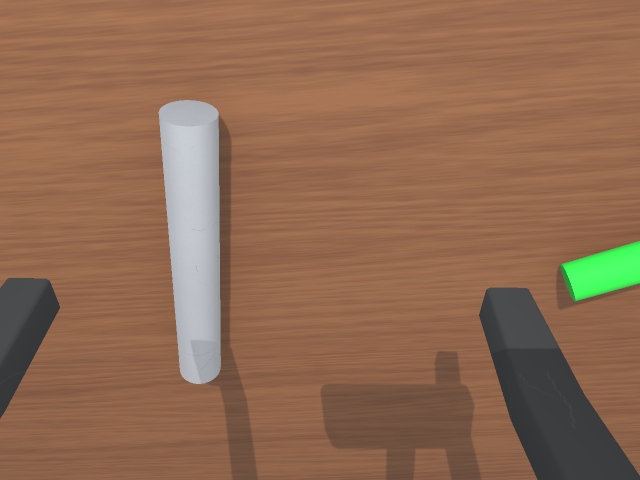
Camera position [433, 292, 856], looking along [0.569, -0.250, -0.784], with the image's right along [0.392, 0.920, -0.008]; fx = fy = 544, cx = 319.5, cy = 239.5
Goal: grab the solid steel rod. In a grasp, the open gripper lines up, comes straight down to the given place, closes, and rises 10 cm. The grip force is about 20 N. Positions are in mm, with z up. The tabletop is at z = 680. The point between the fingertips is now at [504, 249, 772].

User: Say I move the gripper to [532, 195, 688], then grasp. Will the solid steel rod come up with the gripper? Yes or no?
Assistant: Yes
